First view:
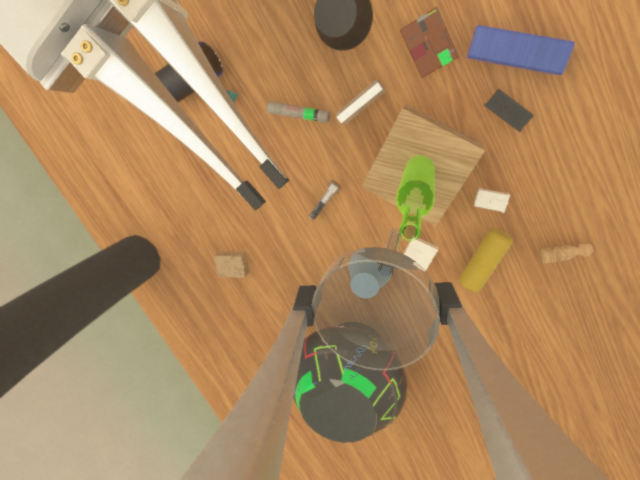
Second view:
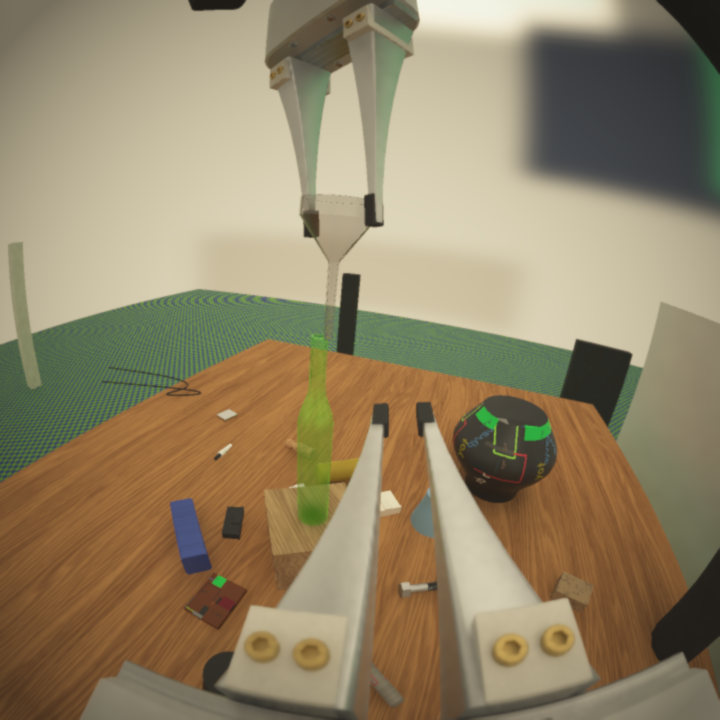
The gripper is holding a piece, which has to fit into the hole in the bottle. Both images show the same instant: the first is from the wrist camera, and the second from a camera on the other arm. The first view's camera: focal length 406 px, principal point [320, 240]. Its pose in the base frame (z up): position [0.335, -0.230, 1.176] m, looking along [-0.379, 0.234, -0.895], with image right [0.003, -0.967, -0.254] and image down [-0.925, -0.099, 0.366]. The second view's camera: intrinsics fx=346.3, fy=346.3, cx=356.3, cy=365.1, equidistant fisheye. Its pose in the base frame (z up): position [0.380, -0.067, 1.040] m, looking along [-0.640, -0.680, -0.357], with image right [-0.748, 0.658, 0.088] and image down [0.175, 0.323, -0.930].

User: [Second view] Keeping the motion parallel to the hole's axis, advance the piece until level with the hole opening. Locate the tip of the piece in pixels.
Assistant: [327, 338]

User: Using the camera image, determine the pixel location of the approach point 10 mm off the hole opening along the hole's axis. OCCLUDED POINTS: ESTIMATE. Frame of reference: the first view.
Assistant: [408, 239]

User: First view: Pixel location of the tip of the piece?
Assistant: [395, 232]

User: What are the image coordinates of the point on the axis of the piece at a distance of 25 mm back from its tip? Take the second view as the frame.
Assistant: [331, 296]

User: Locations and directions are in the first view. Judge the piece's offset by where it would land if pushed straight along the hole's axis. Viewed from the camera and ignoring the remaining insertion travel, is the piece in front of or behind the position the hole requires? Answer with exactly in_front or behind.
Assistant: behind

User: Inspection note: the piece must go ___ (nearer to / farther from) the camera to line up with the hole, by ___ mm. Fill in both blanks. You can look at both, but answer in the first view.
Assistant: Nearer to, 1.7 mm

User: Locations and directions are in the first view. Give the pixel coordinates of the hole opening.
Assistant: [409, 232]

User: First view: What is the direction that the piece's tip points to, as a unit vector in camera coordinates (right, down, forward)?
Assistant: [0.26, -0.37, 0.89]

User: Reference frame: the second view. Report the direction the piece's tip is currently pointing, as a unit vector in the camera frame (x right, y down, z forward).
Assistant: [-0.09, 0.93, 0.36]

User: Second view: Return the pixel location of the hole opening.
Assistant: [319, 336]

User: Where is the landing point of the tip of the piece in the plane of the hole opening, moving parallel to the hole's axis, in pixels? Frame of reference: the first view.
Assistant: [395, 232]

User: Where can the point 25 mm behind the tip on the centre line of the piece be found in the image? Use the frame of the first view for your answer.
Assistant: [390, 252]

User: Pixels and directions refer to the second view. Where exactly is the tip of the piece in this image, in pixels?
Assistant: [327, 338]

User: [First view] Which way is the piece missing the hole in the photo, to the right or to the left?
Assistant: It's missing it to the left.

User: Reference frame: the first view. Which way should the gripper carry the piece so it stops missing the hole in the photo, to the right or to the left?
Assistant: It should carry it to the right.

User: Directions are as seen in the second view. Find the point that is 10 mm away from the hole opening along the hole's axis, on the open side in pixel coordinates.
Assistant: [320, 319]
